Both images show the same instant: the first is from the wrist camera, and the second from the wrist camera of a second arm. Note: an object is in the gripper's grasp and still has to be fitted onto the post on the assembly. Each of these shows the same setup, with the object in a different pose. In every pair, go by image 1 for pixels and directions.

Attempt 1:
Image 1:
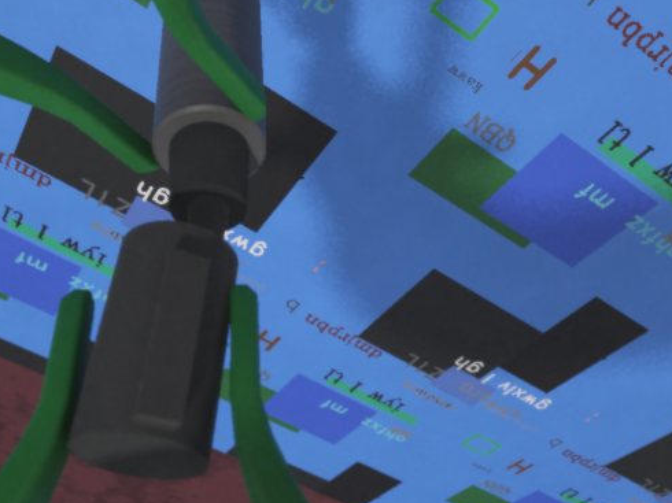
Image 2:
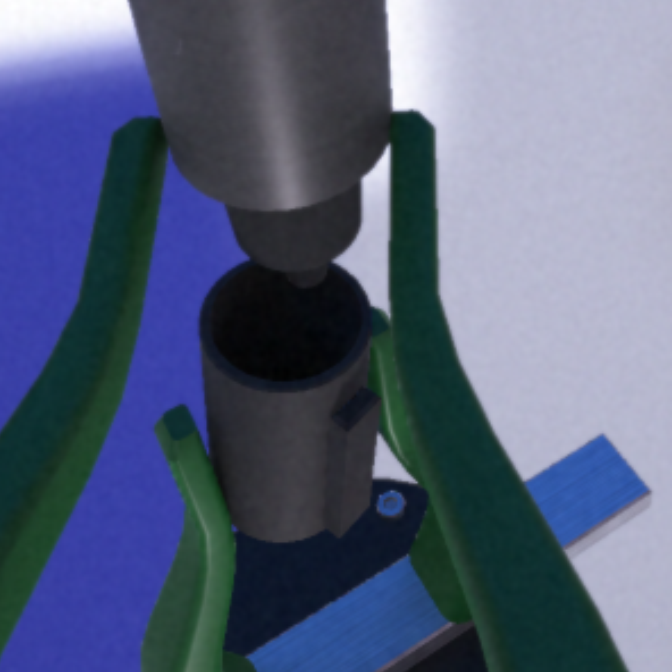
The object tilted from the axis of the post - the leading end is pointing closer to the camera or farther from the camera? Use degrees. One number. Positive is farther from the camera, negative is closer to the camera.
-1
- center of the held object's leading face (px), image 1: (180, 256)
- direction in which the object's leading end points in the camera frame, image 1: [0.08, -0.84, 0.54]

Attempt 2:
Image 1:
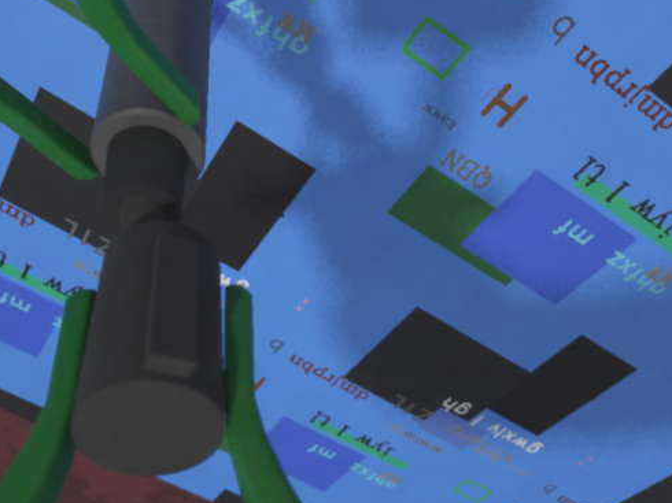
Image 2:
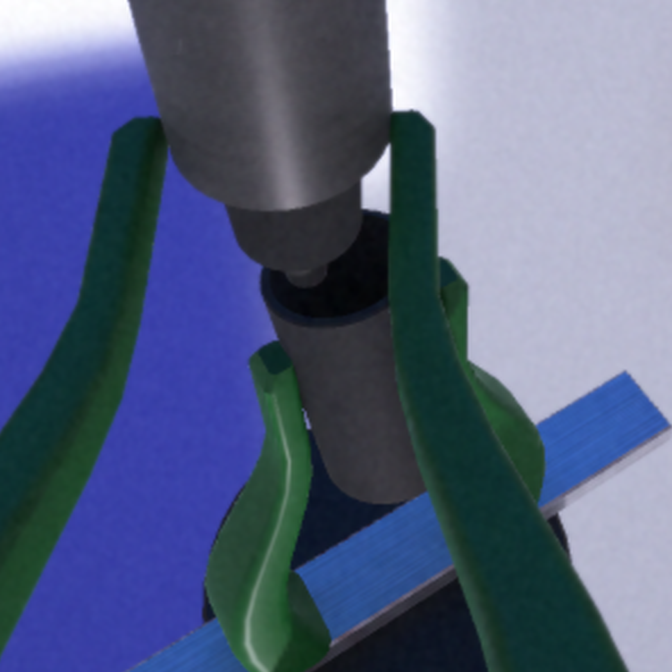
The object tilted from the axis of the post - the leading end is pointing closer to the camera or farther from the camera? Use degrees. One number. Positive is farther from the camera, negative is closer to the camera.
+13
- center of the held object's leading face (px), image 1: (162, 267)
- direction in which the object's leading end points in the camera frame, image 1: [-0.09, -0.64, 0.76]
